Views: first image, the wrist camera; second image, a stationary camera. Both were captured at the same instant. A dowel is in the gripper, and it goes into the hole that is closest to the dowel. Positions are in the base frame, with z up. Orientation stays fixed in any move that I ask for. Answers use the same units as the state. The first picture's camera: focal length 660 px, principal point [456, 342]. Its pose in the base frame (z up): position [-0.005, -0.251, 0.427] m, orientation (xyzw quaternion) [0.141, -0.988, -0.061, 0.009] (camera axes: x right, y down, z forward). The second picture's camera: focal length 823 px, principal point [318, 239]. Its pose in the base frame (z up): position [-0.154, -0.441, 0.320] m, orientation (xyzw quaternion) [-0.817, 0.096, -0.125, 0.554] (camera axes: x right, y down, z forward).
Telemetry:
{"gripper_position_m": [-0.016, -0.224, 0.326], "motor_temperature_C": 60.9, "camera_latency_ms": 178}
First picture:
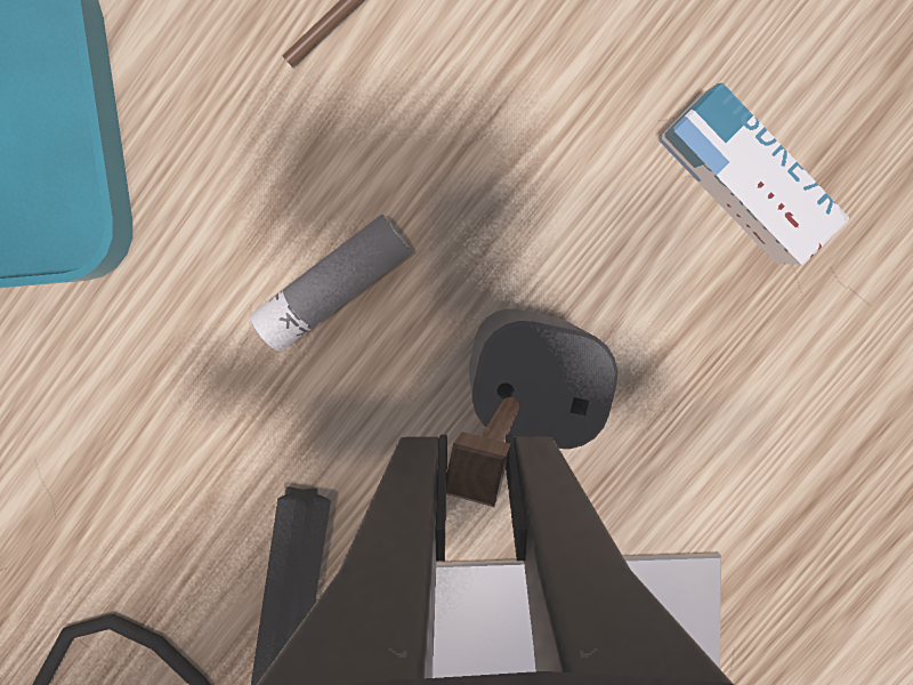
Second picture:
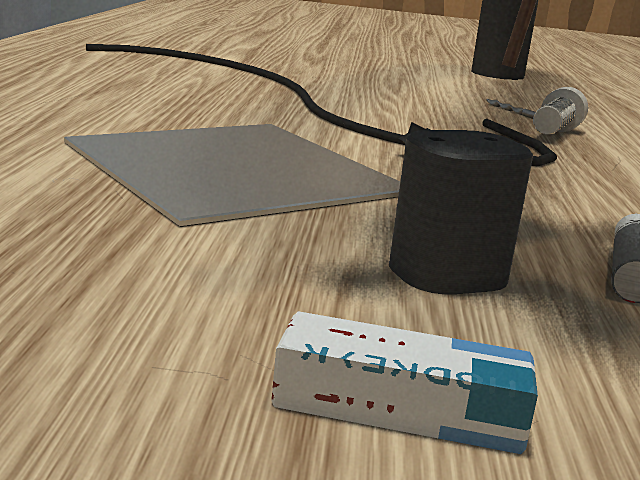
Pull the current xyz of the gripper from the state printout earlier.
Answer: [-0.016, -0.224, 0.326]
